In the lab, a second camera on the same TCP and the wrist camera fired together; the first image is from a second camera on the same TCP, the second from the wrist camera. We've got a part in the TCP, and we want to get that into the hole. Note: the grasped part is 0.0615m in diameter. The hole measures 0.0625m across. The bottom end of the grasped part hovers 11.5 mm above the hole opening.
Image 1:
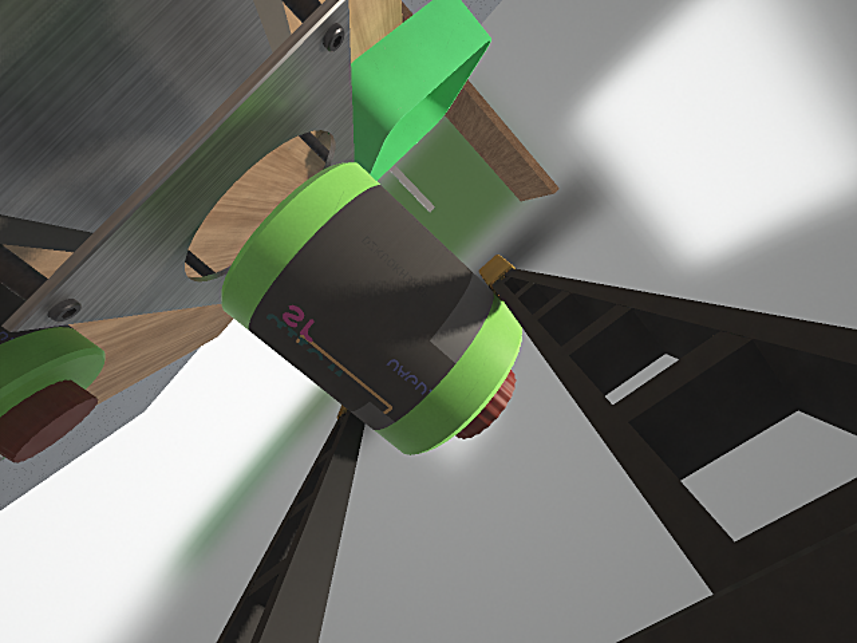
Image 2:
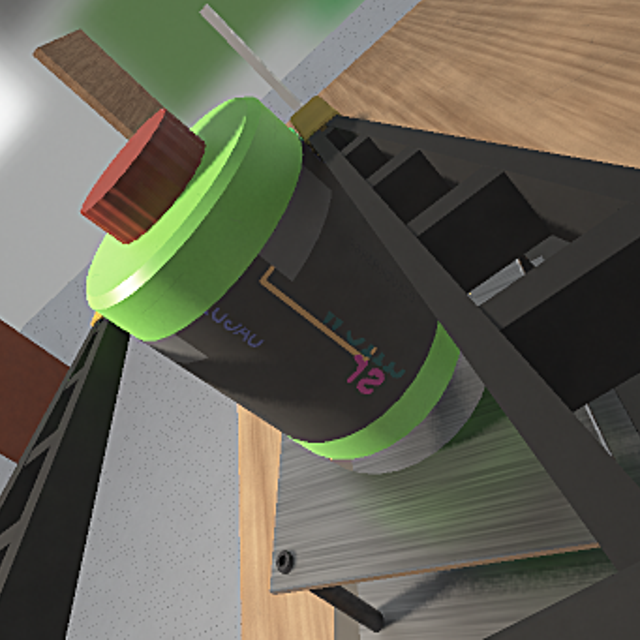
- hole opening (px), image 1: (268, 210)
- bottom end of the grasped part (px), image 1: (293, 237)
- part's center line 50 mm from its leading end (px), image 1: (409, 338)
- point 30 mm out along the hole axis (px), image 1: (339, 276)
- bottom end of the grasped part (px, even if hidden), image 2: (363, 348)
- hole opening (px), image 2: (385, 363)
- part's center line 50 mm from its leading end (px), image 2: (234, 247)
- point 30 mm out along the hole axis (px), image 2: (318, 303)
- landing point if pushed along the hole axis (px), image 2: (388, 370)
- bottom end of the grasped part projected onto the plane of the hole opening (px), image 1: (264, 210)

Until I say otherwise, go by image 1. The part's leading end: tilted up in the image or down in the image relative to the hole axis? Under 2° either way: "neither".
neither

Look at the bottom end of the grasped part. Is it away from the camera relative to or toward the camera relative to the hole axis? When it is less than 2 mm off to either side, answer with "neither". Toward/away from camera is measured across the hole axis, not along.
toward

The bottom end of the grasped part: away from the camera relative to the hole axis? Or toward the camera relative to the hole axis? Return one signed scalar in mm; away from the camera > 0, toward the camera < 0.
-2.8

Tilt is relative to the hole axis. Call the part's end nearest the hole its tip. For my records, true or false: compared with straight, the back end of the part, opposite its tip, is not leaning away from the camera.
True

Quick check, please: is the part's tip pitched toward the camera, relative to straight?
No

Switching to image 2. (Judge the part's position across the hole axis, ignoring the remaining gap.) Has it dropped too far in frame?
Yes

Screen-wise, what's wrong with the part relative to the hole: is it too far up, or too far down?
It's too far down on the screen.
